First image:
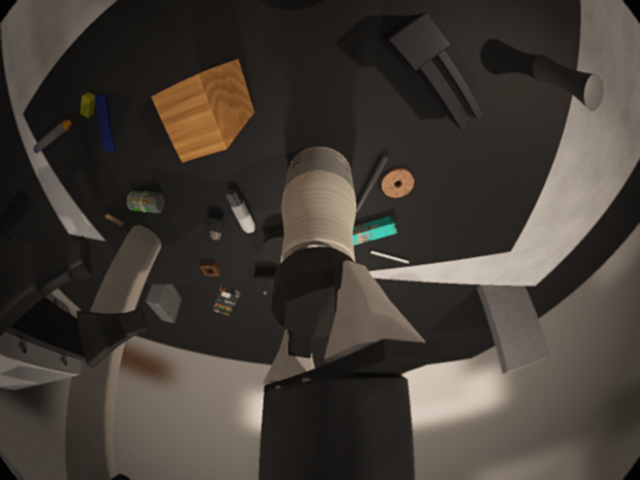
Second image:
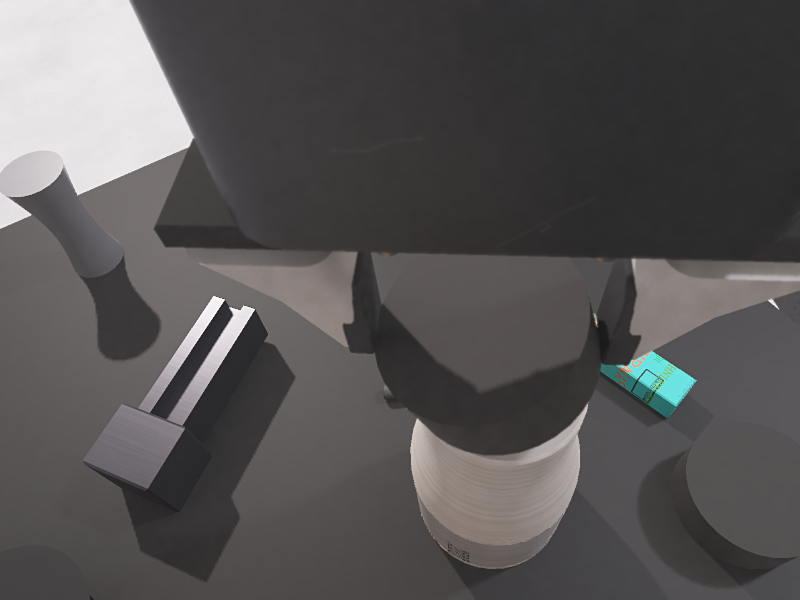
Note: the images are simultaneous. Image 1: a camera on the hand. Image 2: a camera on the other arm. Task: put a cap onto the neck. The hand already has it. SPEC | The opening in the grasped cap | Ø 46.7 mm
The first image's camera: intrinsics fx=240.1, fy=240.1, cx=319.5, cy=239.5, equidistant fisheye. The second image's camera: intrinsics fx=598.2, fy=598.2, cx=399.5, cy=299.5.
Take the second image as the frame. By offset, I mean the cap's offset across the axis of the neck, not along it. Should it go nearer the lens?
No

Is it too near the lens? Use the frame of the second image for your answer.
Yes

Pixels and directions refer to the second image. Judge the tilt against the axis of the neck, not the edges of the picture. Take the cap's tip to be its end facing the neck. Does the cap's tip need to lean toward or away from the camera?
It needs to lean toward the camera.

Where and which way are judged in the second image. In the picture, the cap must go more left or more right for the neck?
More right

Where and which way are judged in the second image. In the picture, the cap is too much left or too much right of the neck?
Too much left

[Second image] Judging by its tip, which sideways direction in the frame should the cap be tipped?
Left
